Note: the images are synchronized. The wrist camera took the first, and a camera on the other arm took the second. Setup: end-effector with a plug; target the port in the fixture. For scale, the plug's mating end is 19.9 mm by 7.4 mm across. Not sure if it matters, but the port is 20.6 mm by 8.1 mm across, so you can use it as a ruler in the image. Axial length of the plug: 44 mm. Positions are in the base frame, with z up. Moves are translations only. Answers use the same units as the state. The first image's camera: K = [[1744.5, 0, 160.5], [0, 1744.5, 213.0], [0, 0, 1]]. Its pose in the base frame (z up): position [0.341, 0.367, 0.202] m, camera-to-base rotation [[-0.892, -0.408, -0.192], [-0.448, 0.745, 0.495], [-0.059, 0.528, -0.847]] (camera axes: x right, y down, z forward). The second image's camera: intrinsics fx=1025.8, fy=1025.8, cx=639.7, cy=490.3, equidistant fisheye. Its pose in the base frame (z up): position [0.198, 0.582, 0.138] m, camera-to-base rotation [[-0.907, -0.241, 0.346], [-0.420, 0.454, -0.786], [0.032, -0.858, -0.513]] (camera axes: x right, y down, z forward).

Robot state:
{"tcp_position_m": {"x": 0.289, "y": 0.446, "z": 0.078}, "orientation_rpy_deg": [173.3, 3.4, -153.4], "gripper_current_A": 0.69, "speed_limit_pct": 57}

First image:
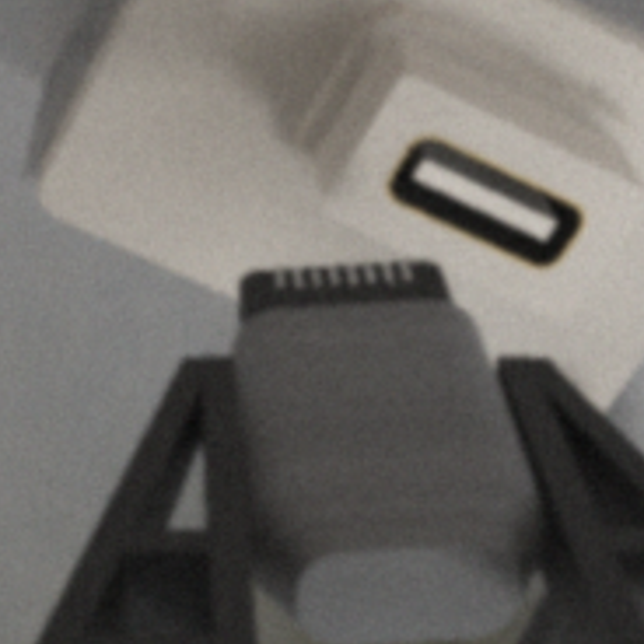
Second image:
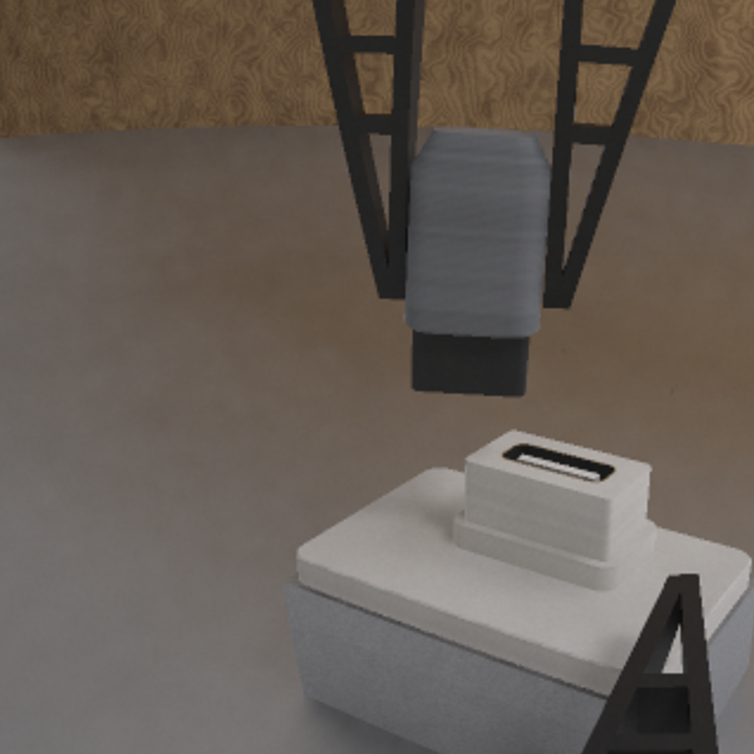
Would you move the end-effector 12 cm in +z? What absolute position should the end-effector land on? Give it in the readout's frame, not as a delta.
{"x": 0.289, "y": 0.446, "z": 0.198}
